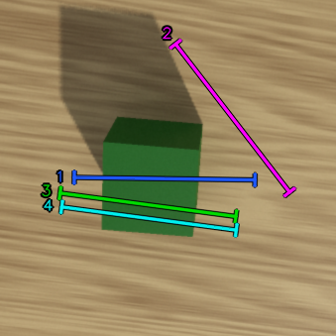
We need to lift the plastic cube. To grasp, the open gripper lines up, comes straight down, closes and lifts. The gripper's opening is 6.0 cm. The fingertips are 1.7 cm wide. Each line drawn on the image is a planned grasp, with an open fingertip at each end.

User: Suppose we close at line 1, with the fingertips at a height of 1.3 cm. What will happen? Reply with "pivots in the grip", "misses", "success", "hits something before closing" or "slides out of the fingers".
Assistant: success
